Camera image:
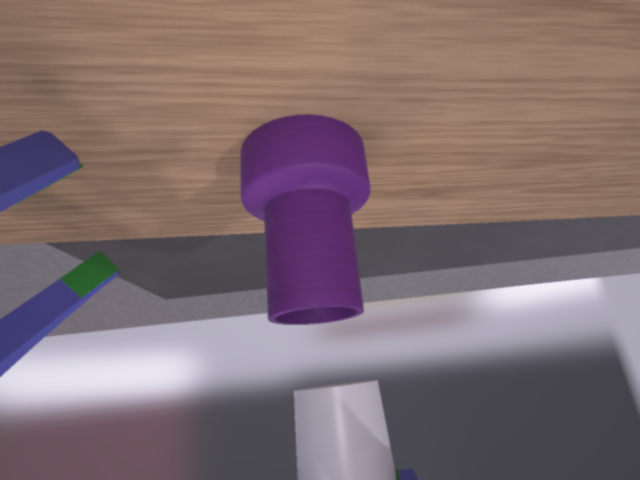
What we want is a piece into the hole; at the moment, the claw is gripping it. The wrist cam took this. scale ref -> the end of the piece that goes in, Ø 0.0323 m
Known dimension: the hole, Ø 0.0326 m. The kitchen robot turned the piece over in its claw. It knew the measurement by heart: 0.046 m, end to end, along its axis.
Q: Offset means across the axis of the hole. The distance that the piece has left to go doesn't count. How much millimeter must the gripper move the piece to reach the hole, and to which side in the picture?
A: 4.9 mm to the left
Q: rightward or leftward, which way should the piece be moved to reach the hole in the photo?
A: leftward
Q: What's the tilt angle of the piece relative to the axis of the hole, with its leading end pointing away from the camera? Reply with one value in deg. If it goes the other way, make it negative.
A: -1.9
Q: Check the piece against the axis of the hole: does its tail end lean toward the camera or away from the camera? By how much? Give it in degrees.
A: Away, 1.9°
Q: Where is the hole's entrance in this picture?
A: (316, 316)
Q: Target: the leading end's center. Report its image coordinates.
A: (335, 385)
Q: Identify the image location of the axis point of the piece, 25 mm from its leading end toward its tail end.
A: (344, 463)
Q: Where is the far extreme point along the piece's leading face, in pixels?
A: (335, 384)
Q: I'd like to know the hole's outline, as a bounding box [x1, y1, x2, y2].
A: [274, 306, 357, 323]
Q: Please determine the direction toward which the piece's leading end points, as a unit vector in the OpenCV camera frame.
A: [-0.12, -0.94, 0.33]
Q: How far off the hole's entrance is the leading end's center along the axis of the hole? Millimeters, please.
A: 26.2 mm
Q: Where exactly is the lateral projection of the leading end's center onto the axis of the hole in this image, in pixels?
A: (322, 386)
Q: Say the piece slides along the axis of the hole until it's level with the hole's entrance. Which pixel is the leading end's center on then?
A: (328, 313)
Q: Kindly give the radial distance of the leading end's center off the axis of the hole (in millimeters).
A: 5.8 mm
